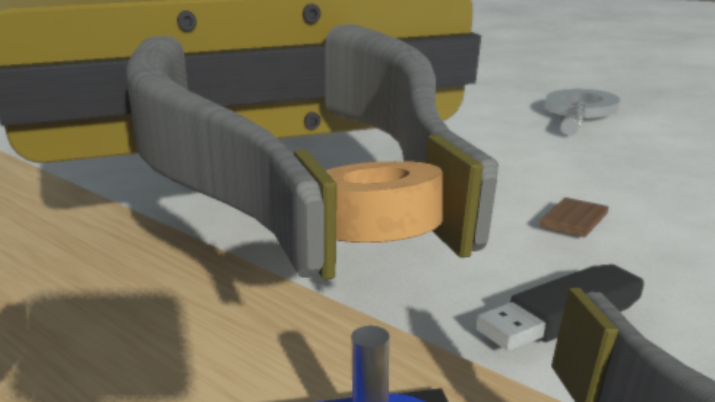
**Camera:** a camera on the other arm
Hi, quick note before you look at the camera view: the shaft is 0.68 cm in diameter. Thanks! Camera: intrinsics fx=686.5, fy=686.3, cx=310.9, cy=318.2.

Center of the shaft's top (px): (370, 336)
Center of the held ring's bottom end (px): (377, 223)
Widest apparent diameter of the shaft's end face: 38 px
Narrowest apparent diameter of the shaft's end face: 21 px
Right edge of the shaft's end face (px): (389, 336)
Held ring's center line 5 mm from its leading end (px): (376, 194)
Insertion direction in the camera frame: [0.05, 0.84, 0.54]
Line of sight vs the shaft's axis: 56°
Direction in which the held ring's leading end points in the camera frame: [0.09, 0.91, 0.40]
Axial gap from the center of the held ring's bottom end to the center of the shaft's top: 17.8 mm
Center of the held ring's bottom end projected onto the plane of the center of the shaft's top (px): (377, 310)

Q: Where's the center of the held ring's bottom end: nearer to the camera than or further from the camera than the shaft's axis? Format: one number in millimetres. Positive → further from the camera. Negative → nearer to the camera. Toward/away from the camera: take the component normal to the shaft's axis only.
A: 8.4

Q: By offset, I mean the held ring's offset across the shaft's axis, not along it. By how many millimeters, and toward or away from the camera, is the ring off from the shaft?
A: 8.4 mm away from the camera.

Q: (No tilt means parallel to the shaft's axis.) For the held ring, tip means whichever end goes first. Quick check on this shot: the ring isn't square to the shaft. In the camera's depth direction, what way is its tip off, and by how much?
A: Toward the camera, 9°

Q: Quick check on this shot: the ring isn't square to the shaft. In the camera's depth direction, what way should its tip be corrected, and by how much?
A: Away from the camera, 9°

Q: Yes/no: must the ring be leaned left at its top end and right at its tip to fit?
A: no
